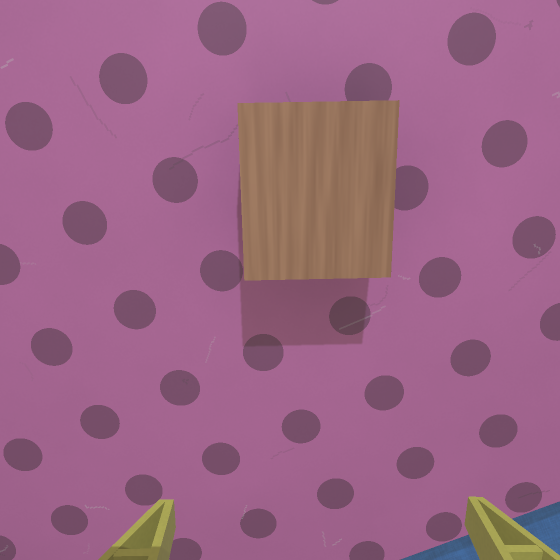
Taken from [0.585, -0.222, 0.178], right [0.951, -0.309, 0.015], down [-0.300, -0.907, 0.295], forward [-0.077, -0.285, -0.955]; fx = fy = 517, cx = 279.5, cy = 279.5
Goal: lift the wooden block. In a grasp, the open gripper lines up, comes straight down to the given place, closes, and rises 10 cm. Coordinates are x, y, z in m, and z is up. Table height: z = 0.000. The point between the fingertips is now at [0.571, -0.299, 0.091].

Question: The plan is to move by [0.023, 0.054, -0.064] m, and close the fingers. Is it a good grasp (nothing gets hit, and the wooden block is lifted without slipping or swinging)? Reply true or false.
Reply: true

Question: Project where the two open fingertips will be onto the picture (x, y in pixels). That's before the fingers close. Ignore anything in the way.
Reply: [220, 186] and [426, 186]
